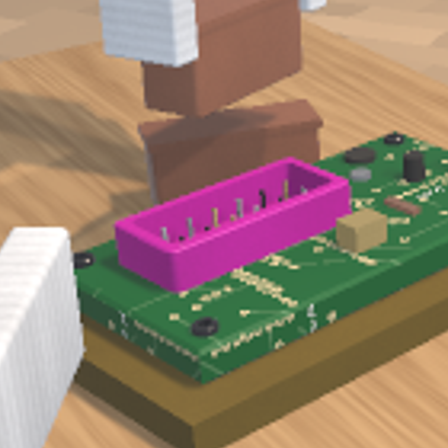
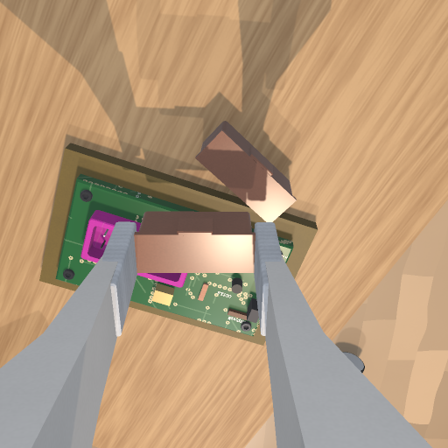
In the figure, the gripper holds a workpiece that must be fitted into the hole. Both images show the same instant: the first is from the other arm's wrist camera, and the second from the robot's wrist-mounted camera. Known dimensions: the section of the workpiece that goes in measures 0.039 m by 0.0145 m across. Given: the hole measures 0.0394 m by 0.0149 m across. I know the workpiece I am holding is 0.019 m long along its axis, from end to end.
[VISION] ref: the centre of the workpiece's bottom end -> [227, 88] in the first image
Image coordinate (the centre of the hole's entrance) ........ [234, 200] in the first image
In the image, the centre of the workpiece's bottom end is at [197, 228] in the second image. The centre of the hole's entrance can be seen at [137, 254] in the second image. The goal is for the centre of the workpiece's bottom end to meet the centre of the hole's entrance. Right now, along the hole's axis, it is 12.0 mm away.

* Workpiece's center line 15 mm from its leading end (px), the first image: [222, 19]
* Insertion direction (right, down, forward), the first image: [0.02, 0.89, 0.45]
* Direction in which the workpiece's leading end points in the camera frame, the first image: [-0.01, 0.91, 0.41]
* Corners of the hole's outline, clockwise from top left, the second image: [94, 224], [188, 253], [178, 282], [86, 255]
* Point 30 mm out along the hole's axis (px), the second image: [121, 295]
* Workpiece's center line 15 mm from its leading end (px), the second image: [195, 248]
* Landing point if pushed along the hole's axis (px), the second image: [200, 215]
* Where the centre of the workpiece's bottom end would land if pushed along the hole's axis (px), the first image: [232, 140]
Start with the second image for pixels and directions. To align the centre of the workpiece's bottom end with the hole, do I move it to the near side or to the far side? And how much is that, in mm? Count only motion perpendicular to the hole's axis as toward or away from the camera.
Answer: Far side, 26 mm
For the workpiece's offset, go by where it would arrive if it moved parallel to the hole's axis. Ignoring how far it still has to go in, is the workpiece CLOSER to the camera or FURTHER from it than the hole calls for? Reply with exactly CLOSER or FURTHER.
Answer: CLOSER
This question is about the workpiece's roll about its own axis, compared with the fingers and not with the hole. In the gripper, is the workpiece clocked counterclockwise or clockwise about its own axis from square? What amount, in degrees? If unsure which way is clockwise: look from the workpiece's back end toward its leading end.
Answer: 0°
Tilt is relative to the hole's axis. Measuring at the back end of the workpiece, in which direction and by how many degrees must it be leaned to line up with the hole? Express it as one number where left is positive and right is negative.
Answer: +3°
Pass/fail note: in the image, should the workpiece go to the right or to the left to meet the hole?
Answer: To the left
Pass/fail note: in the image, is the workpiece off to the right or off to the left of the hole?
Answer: Off to the right
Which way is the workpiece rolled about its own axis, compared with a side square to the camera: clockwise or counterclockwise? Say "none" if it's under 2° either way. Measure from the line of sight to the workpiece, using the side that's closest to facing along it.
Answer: Counterclockwise
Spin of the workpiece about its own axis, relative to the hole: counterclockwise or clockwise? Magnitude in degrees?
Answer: Counterclockwise, 18°
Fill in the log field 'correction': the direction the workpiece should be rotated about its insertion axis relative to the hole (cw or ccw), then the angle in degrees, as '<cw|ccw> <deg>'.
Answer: cw 18
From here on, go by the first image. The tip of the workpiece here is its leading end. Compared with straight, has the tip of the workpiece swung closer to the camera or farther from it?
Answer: closer
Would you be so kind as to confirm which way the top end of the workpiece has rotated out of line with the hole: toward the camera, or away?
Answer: Away
